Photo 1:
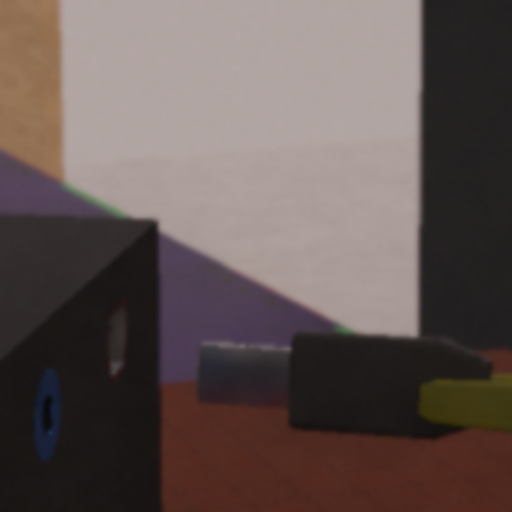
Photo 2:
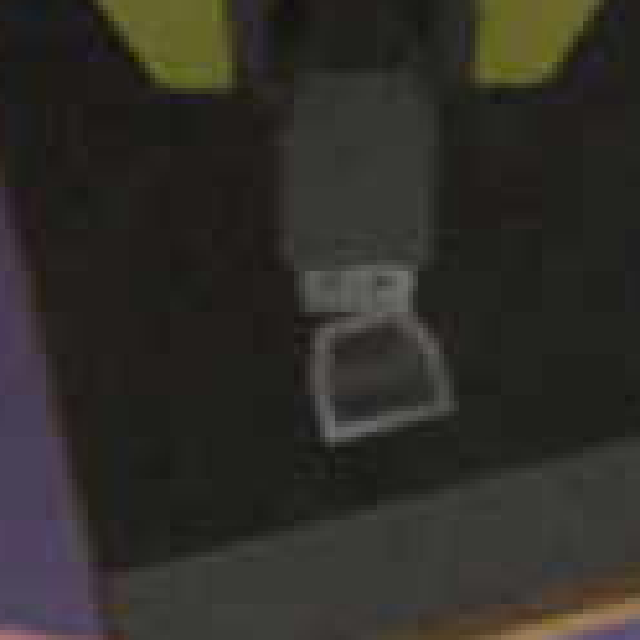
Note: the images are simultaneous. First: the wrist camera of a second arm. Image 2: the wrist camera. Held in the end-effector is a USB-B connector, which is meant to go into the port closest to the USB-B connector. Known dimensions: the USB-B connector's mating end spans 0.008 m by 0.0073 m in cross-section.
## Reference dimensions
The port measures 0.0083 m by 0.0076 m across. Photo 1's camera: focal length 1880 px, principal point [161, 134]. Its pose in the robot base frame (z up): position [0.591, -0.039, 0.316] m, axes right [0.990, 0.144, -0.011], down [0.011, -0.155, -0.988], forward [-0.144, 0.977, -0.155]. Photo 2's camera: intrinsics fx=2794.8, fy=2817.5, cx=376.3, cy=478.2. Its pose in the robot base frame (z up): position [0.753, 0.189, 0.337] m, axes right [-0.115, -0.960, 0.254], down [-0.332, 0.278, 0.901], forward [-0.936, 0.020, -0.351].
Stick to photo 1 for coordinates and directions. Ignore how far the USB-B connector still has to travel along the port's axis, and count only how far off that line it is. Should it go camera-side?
Yes.
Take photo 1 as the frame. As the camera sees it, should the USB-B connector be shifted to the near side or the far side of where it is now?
the near side
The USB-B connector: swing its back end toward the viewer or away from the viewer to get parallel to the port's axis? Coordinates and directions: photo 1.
away
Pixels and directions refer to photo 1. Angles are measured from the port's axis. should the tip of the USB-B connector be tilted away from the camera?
no
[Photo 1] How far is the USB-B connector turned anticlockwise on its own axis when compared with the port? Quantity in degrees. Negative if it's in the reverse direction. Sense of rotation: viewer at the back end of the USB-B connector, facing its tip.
-14
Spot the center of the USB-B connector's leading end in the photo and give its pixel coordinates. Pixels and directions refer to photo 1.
[203, 372]
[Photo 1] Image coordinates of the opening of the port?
[117, 340]
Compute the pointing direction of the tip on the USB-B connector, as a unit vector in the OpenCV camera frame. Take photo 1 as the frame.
[-0.97, -0.03, 0.26]
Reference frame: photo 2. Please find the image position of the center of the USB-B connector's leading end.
[356, 269]
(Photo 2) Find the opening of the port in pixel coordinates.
[376, 371]
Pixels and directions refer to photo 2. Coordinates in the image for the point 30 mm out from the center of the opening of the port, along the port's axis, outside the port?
[358, 199]
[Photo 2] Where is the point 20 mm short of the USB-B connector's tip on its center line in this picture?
[354, 141]
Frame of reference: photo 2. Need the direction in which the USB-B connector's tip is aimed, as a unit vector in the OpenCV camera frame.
[0.00, 0.36, 0.93]
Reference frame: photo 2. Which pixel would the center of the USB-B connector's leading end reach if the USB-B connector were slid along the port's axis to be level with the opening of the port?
[363, 329]
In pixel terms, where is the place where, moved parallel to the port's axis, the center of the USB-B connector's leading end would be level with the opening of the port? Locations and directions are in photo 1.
[117, 368]
